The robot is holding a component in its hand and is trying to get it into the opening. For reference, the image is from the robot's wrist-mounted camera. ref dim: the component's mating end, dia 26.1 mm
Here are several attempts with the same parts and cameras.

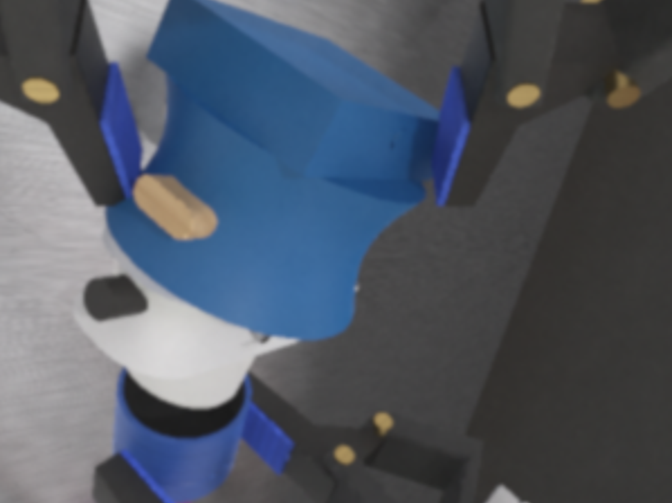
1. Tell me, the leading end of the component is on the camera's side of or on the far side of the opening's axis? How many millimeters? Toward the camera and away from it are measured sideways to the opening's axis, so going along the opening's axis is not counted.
0 mm
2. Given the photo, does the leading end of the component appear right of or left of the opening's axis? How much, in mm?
left, 2 mm
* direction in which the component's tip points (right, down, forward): [-0.47, 0.81, 0.36]

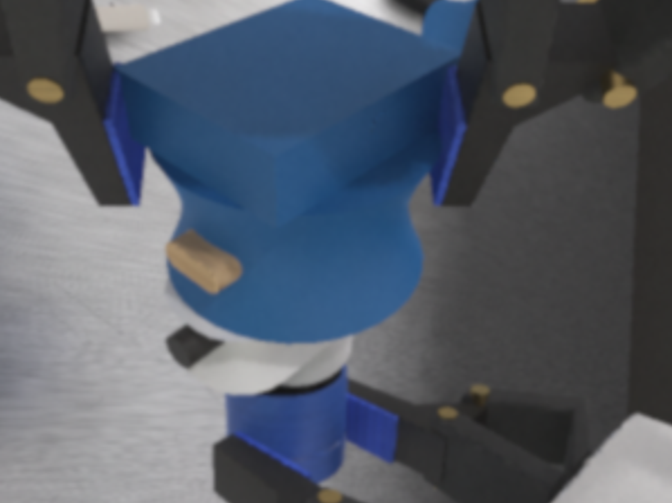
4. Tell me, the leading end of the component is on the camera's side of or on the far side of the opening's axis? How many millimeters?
0 mm
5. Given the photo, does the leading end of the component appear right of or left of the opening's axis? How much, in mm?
right, 2 mm
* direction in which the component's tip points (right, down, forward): [-0.04, 0.74, 0.67]

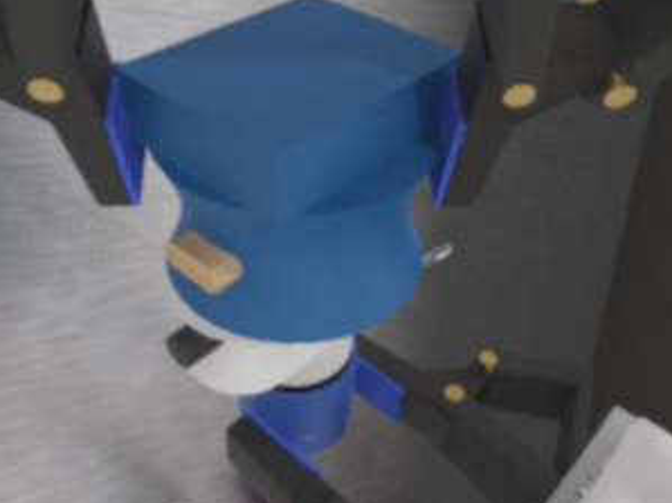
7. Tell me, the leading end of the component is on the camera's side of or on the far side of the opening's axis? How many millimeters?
0 mm
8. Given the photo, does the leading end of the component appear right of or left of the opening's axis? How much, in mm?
0 mm
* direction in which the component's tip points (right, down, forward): [-0.04, 0.74, 0.67]

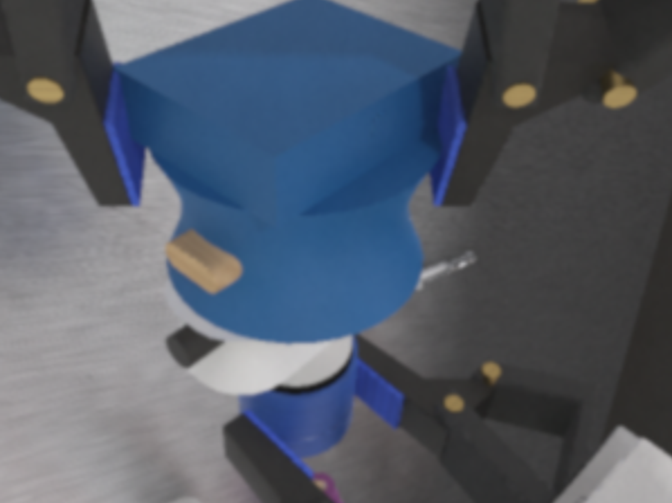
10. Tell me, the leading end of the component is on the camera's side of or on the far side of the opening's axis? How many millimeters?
0 mm
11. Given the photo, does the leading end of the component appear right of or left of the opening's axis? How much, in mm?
0 mm
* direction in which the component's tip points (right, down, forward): [-0.04, 0.74, 0.67]

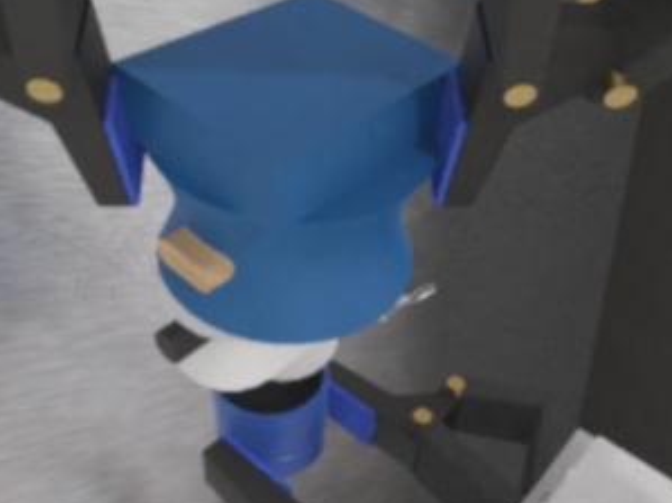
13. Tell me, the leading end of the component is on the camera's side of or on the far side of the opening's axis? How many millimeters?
camera's side, 1 mm
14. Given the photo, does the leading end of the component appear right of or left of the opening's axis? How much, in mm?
right, 3 mm
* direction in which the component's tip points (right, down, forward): [-0.09, 0.71, 0.69]

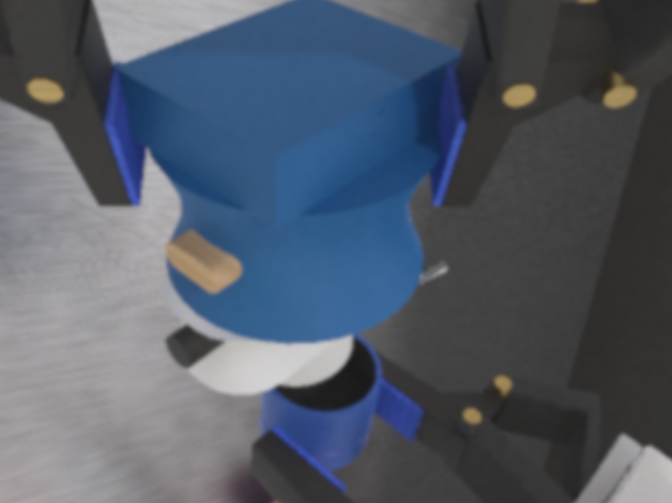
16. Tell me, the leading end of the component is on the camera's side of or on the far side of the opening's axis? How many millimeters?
camera's side, 1 mm
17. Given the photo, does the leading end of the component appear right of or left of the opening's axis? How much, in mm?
left, 7 mm
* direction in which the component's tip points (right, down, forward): [-0.04, 0.74, 0.67]

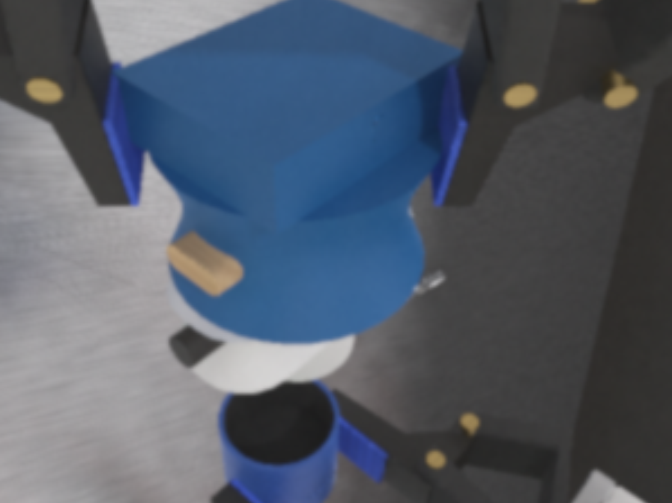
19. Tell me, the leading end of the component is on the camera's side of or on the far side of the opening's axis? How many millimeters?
far side, 11 mm
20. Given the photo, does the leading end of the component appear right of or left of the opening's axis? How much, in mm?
right, 5 mm
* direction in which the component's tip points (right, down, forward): [-0.03, 0.72, 0.69]

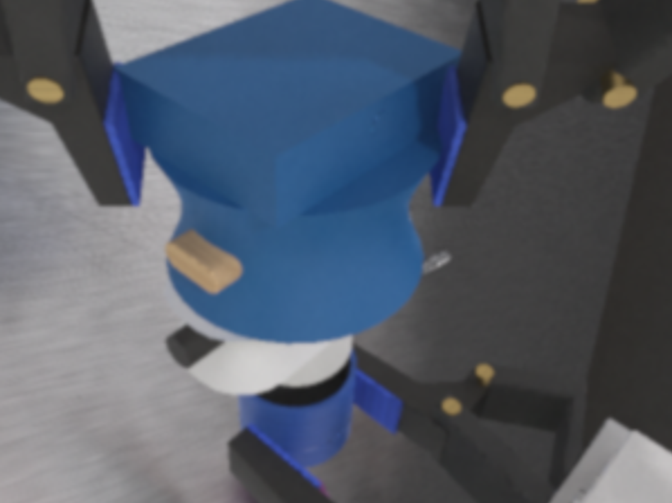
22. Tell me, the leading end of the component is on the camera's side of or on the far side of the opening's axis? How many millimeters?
0 mm
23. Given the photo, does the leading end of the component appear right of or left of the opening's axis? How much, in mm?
0 mm
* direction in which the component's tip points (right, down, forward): [-0.04, 0.74, 0.67]
